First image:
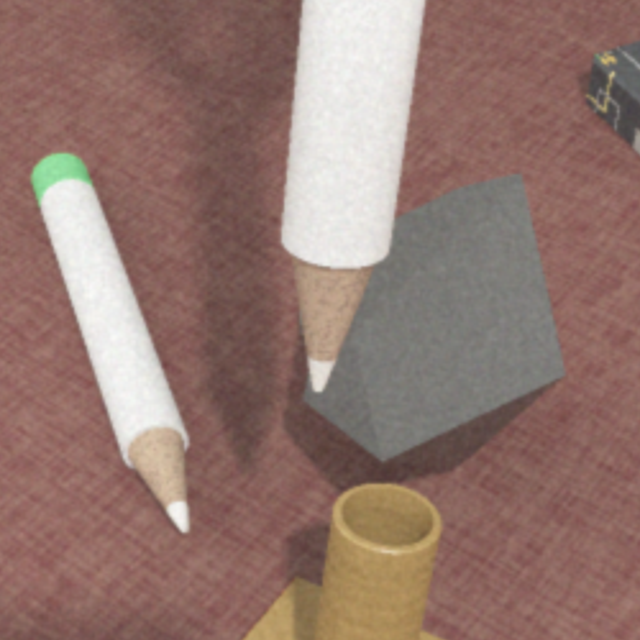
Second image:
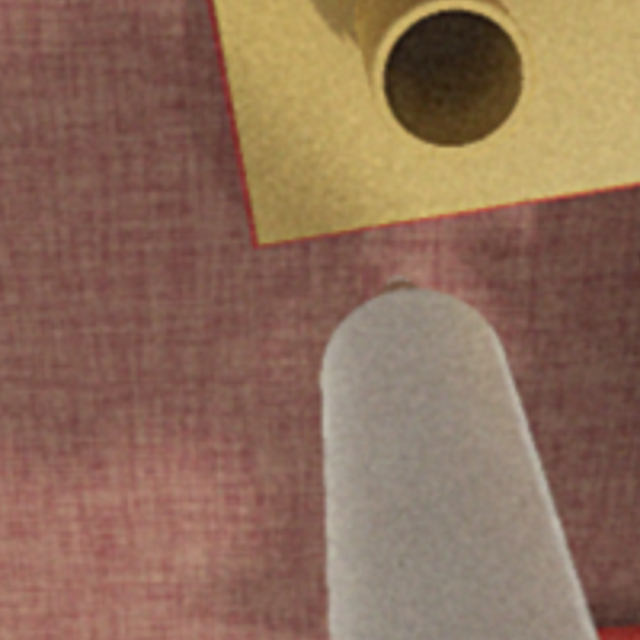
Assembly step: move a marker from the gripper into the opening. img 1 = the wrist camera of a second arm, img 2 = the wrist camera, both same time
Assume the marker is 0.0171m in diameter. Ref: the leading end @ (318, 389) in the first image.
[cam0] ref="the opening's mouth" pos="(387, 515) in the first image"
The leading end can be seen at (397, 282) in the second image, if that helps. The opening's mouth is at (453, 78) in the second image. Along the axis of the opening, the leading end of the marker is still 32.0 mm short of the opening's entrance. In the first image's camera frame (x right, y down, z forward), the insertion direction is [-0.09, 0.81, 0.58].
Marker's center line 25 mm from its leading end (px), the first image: (333, 257)
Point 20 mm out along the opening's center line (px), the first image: (402, 429)
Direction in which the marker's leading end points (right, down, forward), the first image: [-0.09, 0.82, 0.57]
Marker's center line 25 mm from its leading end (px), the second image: (411, 365)
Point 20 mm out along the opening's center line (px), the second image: (470, 114)
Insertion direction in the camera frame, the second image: [0.03, -0.32, 0.95]
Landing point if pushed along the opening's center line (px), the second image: (381, 202)
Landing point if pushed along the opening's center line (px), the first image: (299, 534)
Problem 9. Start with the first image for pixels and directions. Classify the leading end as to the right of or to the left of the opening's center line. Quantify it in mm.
Left, 15.6 mm
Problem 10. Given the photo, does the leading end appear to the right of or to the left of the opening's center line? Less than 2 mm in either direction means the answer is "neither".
Left
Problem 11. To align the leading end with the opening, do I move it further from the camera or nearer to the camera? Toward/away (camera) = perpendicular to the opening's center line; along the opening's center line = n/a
Further
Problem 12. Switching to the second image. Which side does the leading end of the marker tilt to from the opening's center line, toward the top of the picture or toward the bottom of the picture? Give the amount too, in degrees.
0°
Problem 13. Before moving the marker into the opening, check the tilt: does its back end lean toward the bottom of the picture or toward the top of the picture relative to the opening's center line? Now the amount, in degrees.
0°
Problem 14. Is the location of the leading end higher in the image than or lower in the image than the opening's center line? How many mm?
Lower, 16.0 mm
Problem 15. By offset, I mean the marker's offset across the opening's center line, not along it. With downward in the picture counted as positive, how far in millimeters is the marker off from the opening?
+16.0 mm
